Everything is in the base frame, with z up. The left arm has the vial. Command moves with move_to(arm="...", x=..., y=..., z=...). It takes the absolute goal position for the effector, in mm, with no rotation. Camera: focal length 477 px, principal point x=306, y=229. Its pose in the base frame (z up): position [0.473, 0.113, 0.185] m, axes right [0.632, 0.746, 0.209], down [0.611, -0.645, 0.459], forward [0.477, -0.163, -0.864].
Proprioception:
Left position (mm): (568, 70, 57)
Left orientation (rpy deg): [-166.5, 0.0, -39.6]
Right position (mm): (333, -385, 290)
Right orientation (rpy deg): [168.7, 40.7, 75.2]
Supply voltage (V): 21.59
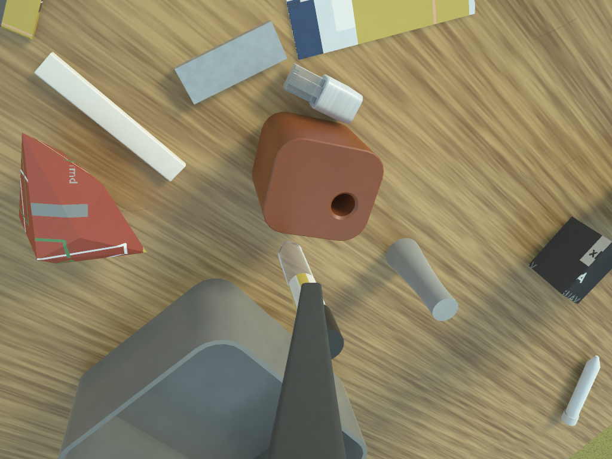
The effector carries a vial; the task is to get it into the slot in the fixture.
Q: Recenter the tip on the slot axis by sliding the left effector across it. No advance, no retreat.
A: move_to(arm="left", x=574, y=99, z=57)

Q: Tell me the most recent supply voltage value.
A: 21.59 V
